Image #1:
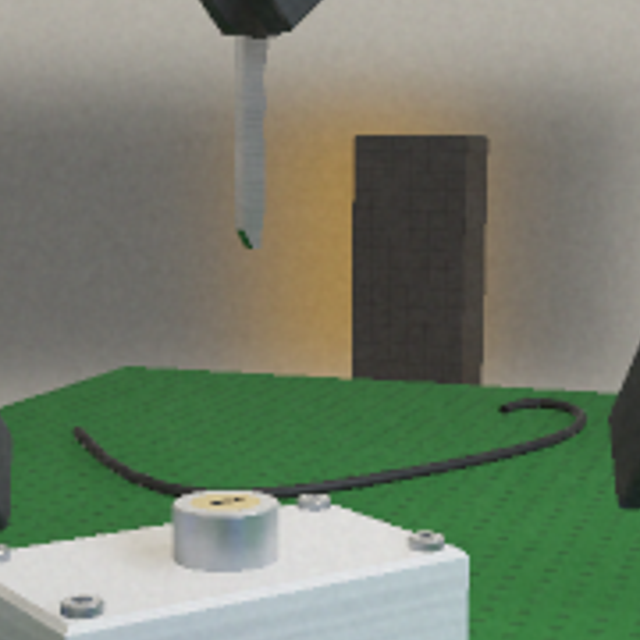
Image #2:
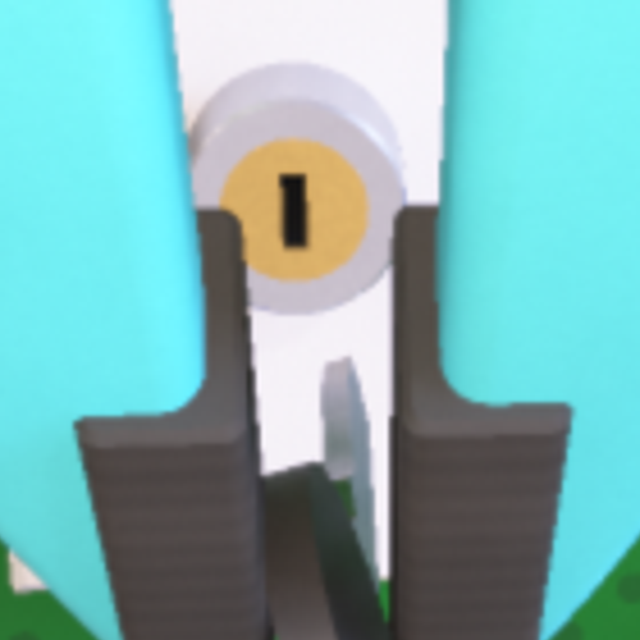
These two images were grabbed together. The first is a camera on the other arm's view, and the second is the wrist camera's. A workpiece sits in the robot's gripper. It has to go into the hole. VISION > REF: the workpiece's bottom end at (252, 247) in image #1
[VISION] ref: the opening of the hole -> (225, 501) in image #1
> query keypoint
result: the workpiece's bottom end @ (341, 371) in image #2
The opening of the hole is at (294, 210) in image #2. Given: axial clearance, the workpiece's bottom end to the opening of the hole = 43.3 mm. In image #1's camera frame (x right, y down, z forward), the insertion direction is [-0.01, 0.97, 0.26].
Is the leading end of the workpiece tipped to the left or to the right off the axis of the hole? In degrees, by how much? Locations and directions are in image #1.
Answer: left, 1 degree

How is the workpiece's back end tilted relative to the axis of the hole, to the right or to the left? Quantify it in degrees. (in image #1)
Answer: right, 1 degree

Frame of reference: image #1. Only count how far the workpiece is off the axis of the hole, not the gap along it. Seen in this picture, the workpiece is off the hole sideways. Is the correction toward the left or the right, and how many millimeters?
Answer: Toward the left, 5.2 mm

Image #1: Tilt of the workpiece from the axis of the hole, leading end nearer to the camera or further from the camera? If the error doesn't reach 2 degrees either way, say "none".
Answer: none

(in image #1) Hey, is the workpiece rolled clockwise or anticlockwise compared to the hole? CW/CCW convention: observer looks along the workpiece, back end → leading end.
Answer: anticlockwise
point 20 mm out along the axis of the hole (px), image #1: (223, 387)
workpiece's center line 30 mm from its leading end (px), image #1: (252, 58)
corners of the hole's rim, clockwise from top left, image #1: (206, 503), (238, 498), (244, 500), (212, 505)
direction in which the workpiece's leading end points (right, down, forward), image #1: [-0.02, 0.97, 0.24]
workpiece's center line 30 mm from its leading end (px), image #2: (349, 566)
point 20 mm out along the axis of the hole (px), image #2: (295, 302)
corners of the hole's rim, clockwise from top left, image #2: (279, 173), (306, 172), (309, 248), (282, 248)
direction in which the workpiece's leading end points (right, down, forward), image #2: [-0.06, -0.50, 0.86]
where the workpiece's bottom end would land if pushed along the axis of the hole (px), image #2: (331, 159)
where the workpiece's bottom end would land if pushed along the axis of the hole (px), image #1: (256, 502)

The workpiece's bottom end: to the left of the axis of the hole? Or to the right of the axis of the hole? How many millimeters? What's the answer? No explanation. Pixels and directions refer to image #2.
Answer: right, 3.1 mm

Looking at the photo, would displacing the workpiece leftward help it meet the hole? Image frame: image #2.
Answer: Yes
